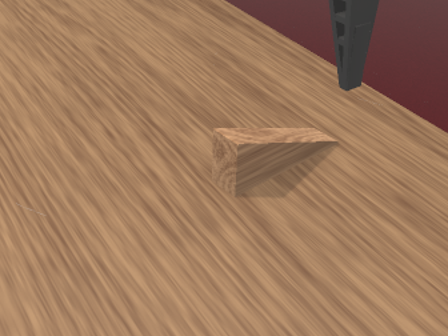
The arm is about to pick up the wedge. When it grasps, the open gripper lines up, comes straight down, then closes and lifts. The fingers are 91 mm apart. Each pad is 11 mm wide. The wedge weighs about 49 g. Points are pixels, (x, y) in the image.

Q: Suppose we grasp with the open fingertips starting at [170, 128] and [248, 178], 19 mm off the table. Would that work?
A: Yes.
